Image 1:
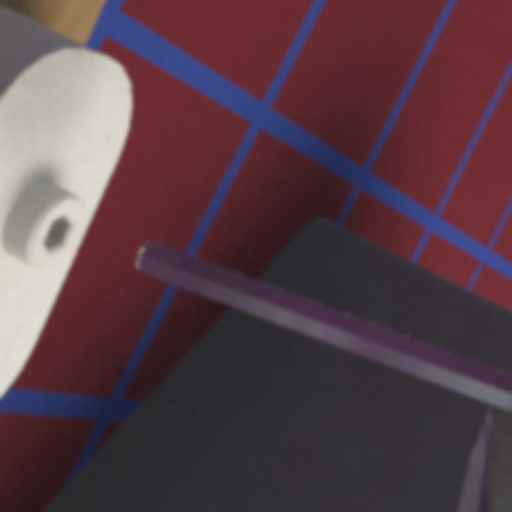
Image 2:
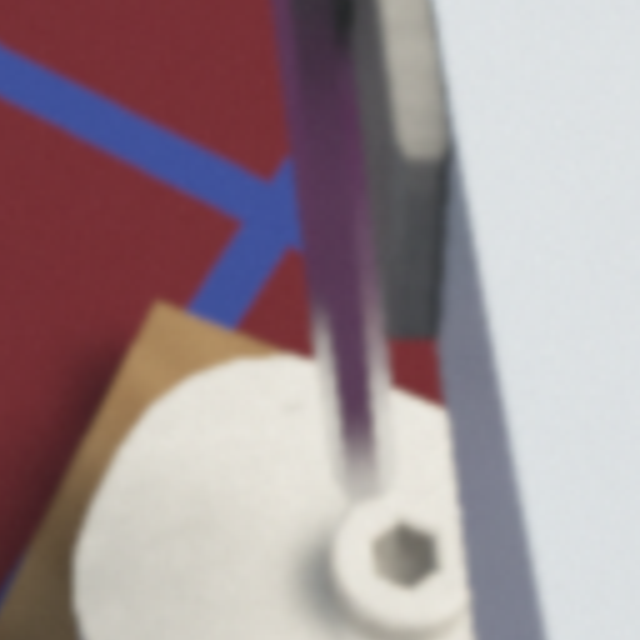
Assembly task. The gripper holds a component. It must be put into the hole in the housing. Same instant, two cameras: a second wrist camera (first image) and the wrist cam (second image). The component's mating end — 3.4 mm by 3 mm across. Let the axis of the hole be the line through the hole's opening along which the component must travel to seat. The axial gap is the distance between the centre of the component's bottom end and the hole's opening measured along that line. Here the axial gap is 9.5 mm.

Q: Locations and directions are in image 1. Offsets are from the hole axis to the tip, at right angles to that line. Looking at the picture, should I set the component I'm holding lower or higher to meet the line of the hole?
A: lower

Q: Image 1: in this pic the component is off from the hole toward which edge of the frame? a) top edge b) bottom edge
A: a

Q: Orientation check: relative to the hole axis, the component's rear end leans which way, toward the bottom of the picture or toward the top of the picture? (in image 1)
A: up

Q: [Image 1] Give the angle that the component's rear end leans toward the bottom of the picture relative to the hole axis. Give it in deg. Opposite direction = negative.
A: -6

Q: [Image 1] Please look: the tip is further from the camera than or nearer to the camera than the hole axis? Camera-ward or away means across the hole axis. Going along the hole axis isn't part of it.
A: nearer

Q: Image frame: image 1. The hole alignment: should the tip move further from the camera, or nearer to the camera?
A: further

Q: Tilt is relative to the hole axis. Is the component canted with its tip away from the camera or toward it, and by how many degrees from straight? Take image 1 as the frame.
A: Tip toward the camera, 2°

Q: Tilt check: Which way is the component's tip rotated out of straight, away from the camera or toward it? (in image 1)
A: The tip is rotated 2° toward the camera.

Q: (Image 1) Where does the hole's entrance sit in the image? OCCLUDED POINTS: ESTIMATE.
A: [59, 233]

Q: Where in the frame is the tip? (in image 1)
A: [145, 255]

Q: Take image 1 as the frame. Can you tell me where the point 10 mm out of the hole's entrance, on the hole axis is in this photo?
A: [145, 278]

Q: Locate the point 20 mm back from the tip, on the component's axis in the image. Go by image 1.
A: [340, 328]

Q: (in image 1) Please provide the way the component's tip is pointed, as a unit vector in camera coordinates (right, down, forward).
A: [-0.93, -0.33, 0.16]

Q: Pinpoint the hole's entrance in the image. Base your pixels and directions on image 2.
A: [403, 553]

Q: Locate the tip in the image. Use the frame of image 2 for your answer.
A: [364, 477]

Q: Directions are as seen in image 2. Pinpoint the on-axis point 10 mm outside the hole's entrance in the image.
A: [409, 474]

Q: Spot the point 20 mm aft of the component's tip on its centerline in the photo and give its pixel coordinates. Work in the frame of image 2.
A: [340, 257]

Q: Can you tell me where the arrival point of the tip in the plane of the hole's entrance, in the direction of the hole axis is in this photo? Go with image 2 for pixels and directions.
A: [361, 552]

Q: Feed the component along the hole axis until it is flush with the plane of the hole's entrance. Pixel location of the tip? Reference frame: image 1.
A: [63, 213]

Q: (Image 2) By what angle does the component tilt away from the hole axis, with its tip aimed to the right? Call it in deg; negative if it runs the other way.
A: 4

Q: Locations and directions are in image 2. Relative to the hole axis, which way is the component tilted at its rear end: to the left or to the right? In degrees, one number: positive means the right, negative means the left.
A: -4

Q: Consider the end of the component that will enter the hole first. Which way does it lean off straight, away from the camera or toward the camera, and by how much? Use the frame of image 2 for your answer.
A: Toward the camera, 5°

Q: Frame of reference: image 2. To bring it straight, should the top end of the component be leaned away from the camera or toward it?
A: Lean it 5 degrees toward the camera.
